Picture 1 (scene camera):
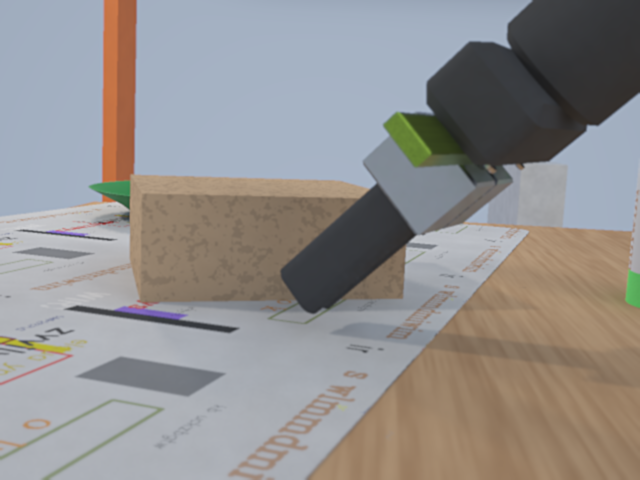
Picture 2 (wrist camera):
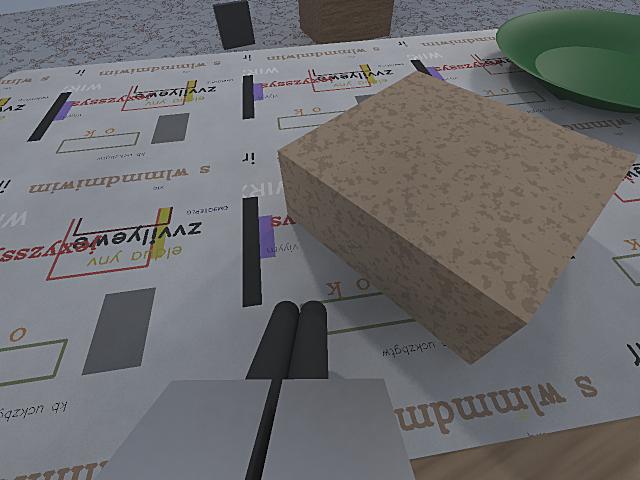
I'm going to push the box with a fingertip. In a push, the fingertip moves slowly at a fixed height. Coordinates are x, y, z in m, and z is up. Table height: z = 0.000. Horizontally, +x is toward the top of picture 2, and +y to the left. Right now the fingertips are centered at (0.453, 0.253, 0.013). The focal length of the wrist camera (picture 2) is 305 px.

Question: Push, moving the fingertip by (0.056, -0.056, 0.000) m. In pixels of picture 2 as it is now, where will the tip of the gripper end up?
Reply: (416, 215)

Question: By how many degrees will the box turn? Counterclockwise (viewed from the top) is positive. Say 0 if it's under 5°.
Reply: 0
